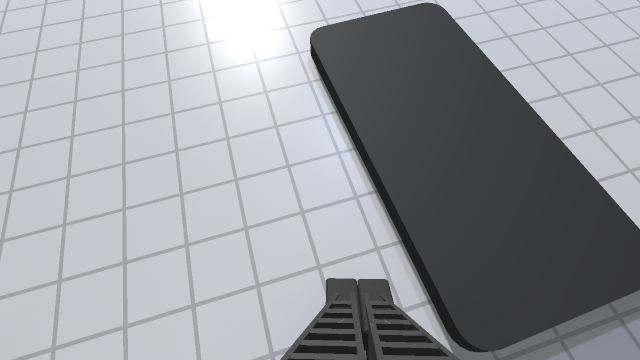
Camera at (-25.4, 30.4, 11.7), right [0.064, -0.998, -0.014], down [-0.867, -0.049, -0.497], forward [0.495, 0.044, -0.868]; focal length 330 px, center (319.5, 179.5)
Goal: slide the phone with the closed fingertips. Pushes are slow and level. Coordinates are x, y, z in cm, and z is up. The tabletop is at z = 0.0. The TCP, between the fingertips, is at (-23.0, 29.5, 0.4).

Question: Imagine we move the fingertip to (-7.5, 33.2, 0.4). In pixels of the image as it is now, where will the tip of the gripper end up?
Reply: (294, 2)

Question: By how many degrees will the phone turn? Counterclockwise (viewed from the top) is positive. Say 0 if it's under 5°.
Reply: 0
